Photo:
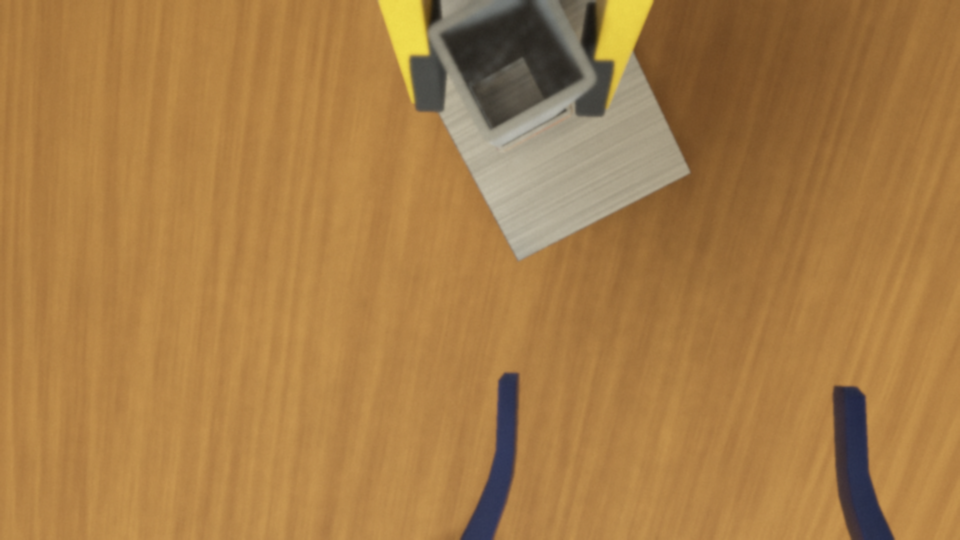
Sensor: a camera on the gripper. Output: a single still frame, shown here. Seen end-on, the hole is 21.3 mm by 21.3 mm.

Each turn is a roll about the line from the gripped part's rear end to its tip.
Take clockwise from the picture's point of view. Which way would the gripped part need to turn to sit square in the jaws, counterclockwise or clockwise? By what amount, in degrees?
clockwise, 30°
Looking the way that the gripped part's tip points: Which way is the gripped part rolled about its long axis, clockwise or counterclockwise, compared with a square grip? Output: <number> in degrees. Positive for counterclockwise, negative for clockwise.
30
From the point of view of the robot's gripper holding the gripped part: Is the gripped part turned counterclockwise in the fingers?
yes
